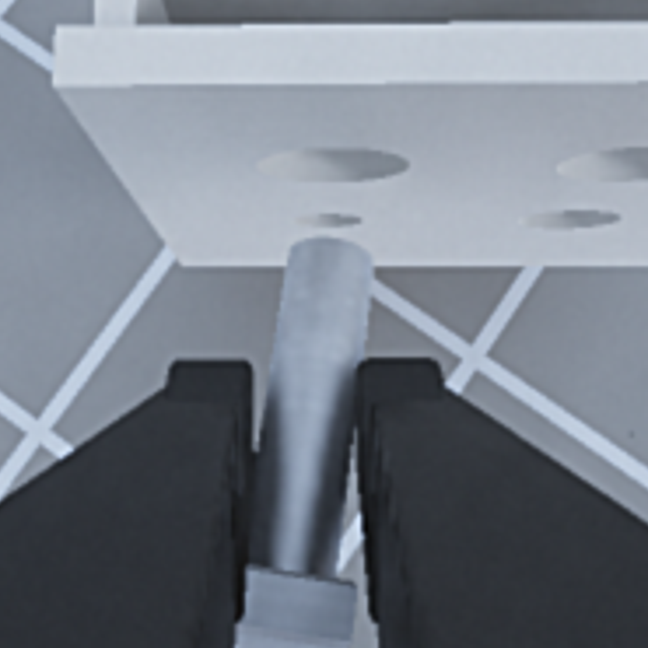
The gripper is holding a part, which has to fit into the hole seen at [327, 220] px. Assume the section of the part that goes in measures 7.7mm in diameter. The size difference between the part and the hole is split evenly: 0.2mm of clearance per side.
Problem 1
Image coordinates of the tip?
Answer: (331,258)
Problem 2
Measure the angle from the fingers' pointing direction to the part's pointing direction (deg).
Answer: 42°
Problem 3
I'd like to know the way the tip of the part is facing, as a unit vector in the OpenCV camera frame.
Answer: [0.15, -0.84, 0.53]
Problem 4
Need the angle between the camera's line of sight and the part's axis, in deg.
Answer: 62°
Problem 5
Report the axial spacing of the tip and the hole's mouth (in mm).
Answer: 8 mm
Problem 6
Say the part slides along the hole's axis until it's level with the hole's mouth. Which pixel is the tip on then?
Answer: (330,172)
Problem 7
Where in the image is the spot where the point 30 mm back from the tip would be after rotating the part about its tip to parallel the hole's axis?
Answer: (334,614)
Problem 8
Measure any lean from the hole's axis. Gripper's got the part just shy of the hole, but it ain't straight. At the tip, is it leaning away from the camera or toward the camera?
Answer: Away
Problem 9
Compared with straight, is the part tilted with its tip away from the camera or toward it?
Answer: It's tilted with its tip away from the camera.
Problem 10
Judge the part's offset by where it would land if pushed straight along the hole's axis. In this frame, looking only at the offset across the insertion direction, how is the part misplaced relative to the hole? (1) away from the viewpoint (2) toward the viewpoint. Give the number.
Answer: 2
